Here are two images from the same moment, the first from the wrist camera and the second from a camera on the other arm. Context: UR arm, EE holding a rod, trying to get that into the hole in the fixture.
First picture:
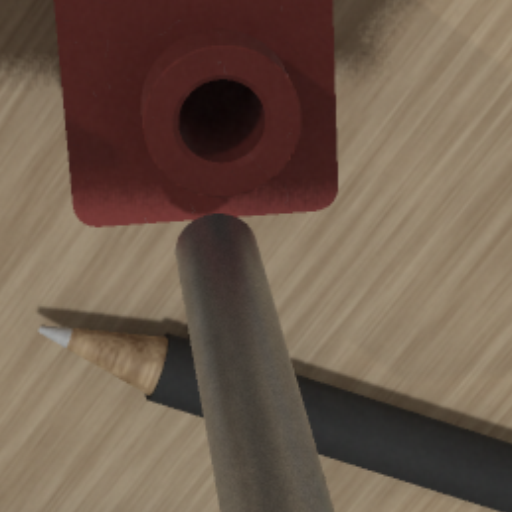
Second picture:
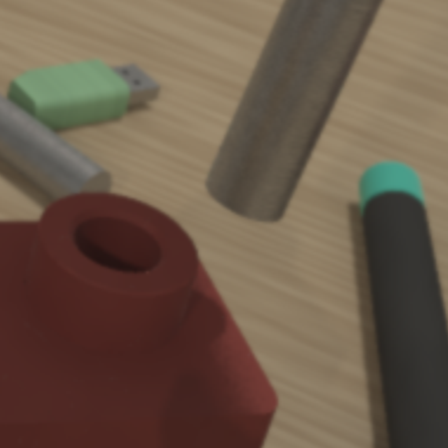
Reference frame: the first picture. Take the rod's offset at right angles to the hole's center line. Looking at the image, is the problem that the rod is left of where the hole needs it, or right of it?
It's left of it.

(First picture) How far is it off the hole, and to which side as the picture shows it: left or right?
5.4 mm to the left

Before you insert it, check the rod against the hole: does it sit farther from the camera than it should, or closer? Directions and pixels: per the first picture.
Farther

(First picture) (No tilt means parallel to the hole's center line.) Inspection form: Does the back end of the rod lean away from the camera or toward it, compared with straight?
The back end leans 8.5° away from the camera.
